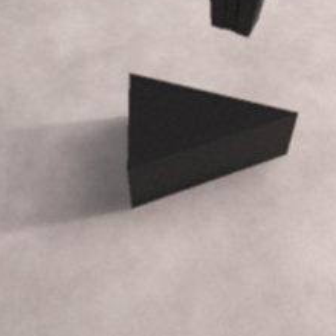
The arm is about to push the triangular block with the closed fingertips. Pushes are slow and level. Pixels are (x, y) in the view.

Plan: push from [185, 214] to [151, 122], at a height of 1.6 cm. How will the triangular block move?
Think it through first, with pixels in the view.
In the view, it goes mostly up.
The center of mass is at [184, 137]. Projected to the push's height, it's at [184, 143].
The push's line passes left of the center of mass.
Pushing up, left of the center of mass, turns it clockwise.
Answer: It slides, and turns clockwise by about 55° (seen from above).
